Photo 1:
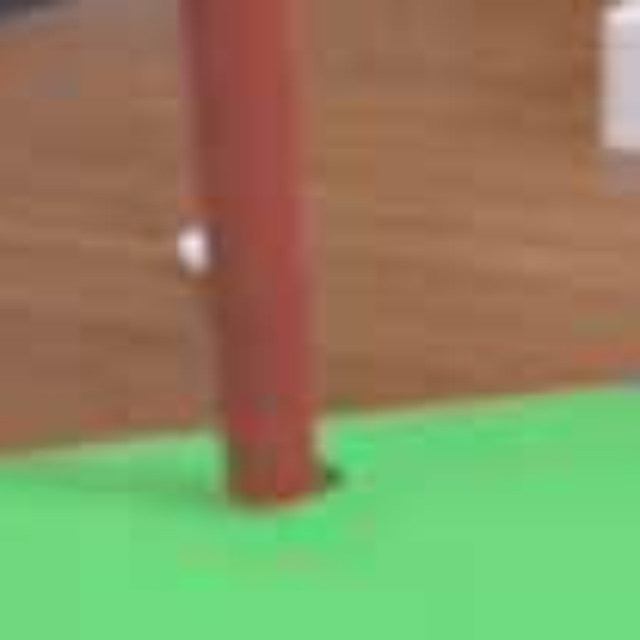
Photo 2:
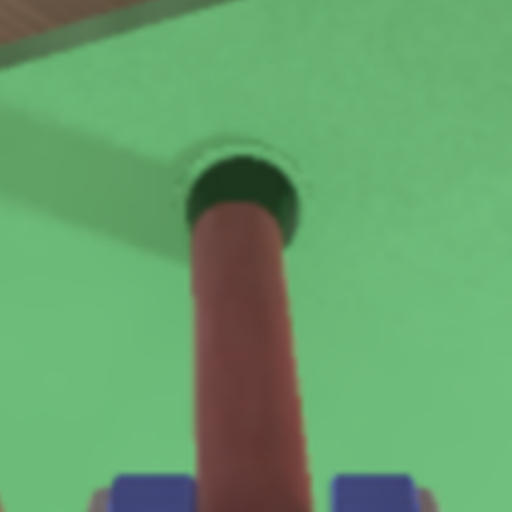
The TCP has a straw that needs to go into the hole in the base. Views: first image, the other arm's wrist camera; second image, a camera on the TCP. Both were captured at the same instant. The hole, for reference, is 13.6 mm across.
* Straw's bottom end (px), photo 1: (271, 482)
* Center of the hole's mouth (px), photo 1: (284, 480)
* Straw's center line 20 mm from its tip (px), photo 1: (258, 315)
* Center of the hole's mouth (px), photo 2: (243, 212)
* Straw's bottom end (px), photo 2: (236, 244)
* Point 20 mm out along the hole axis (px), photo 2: (241, 253)
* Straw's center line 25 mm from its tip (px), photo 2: (243, 341)
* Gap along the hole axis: 1.1 mm
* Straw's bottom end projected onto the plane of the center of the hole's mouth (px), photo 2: (236, 242)
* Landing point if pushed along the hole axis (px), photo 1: (272, 492)
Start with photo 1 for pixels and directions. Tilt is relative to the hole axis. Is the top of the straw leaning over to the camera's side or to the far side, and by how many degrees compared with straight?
To the camera's side, 11 degrees.
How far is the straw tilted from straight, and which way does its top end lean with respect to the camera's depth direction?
11 degrees, top end toward the camera
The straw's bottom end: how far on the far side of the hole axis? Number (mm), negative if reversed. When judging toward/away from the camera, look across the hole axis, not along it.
-3.4
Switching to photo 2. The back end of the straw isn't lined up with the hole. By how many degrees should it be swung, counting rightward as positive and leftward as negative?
-2°
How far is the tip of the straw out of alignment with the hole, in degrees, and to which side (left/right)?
2 degrees, left
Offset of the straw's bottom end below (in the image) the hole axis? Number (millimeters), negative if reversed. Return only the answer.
3.6
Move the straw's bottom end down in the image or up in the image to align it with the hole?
Up
